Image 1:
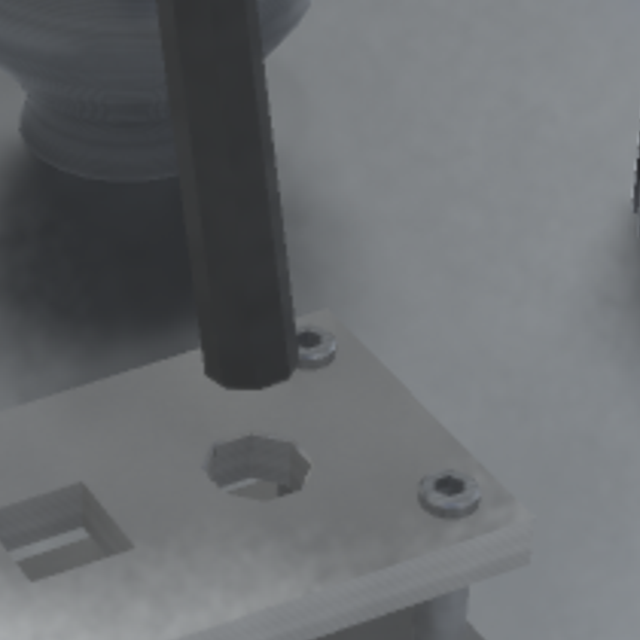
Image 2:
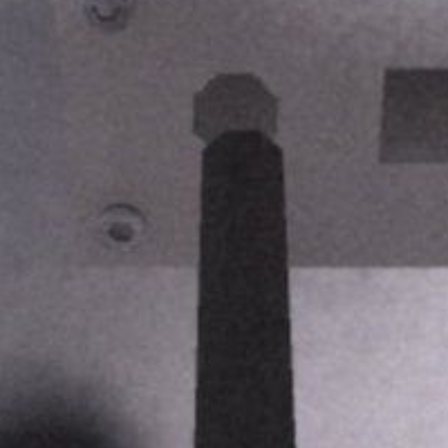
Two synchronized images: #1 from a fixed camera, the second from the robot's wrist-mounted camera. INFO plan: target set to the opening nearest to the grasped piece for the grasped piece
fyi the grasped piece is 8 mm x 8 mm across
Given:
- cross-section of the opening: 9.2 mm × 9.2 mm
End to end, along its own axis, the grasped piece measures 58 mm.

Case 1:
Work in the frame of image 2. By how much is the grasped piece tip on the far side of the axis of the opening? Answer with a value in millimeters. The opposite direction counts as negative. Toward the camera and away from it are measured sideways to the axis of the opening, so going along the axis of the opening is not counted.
0.0
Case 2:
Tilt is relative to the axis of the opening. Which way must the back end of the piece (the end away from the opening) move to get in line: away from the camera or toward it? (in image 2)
Toward it
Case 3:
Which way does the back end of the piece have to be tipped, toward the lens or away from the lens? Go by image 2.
Toward the lens
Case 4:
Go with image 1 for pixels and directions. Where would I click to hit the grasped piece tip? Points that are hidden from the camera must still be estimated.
(252, 373)
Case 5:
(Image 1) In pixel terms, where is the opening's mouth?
(258, 465)
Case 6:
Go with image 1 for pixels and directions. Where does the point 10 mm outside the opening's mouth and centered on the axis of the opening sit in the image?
(260, 381)
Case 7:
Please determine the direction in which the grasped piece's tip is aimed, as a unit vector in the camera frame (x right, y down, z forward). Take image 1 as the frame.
[0.19, 0.91, 0.37]
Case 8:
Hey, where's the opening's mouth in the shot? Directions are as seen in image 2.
(235, 117)
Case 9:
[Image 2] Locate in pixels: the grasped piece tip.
(242, 160)
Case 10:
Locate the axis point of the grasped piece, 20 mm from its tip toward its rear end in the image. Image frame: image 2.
(243, 301)
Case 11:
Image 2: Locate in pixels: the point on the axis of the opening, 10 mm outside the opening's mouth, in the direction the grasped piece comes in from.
(234, 154)
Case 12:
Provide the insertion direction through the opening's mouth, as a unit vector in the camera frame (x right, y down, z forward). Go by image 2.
[0.00, -0.56, 0.83]
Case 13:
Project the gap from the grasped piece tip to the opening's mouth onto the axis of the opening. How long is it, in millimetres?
11.3 mm
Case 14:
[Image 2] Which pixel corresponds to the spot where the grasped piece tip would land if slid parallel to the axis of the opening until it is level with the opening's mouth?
(242, 117)
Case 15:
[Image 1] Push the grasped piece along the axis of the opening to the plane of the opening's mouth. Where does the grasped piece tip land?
(250, 467)
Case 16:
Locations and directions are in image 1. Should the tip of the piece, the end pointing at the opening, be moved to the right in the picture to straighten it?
No
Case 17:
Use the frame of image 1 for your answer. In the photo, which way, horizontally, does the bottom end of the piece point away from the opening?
Right
